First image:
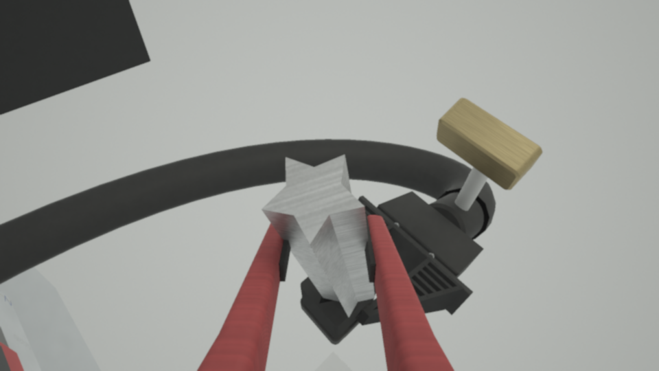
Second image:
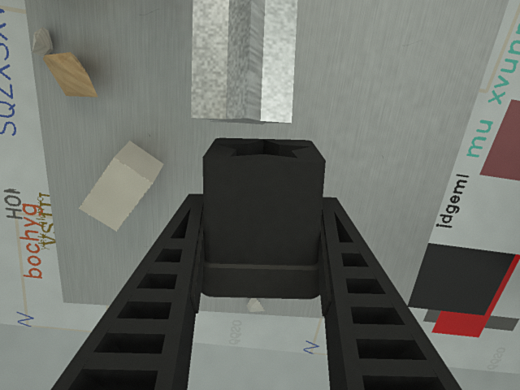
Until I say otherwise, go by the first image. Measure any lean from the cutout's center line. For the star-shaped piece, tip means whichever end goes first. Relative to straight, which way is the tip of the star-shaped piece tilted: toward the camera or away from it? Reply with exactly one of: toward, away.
away

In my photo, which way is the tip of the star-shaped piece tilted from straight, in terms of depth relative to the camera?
Away from the camera

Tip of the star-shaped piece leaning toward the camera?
No

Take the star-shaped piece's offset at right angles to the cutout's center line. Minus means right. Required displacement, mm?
5.5 mm

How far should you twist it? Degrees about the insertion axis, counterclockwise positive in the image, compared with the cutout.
+27

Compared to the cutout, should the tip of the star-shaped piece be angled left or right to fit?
Left.

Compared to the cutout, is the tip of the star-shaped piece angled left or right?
Right.

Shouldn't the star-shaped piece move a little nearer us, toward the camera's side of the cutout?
No
